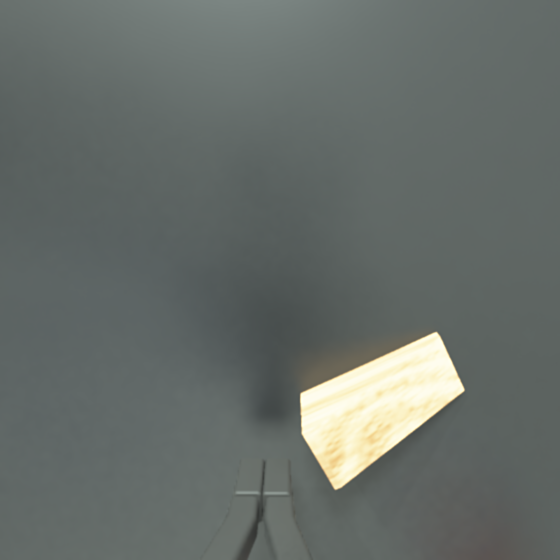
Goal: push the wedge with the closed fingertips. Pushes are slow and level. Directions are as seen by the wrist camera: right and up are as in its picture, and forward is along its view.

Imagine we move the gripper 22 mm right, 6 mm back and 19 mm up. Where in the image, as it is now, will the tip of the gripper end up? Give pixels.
(328, 426)

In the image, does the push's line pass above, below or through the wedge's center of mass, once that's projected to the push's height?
Above it

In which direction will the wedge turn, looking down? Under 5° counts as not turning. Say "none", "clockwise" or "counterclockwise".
clockwise

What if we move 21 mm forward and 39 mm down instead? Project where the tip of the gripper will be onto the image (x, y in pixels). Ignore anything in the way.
(267, 542)

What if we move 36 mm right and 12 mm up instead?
(364, 437)
